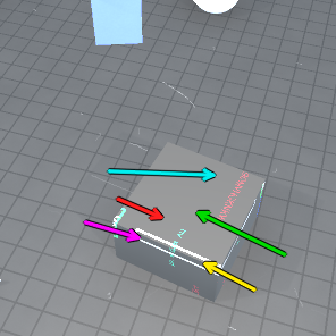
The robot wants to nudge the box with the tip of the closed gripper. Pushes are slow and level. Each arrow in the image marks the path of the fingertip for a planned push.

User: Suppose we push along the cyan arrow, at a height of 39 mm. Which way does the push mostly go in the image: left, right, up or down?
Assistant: right

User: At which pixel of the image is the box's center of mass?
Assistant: (190, 218)

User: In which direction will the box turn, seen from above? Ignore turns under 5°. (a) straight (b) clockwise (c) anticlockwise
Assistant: b
